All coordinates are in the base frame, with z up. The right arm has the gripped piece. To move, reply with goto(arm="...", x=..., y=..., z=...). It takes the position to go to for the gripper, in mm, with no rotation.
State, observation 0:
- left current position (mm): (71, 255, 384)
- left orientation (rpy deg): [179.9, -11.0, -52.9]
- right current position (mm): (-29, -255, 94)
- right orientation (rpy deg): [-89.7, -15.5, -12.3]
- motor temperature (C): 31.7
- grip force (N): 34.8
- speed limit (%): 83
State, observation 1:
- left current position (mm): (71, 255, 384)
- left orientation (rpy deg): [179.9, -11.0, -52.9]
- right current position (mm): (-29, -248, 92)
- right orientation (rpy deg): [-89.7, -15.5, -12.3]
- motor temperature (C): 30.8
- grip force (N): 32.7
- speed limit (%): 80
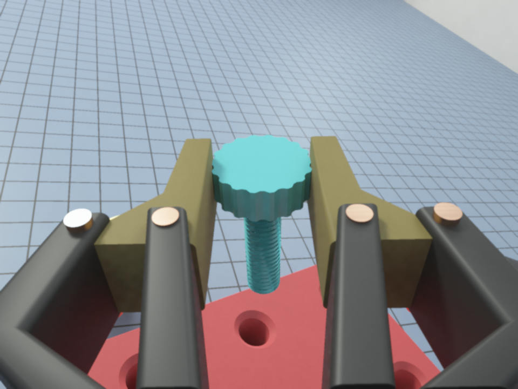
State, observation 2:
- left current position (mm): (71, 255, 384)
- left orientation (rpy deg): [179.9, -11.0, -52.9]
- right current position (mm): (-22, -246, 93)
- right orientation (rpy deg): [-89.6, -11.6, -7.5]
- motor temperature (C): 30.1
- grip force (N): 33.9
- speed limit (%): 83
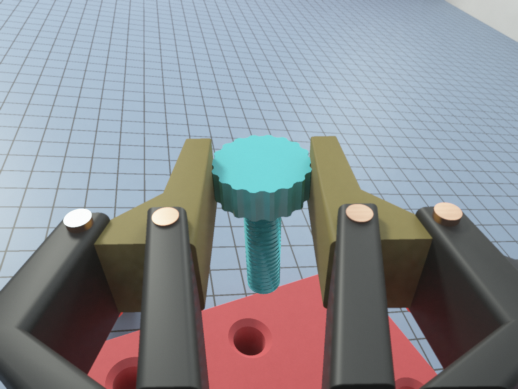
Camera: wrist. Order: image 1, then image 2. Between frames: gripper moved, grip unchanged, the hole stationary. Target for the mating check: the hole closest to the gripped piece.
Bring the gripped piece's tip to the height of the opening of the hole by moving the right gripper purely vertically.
goto(arm="right", x=-22, y=-246, z=65)

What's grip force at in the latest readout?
33.9 N

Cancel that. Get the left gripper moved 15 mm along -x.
goto(arm="left", x=56, y=255, z=384)
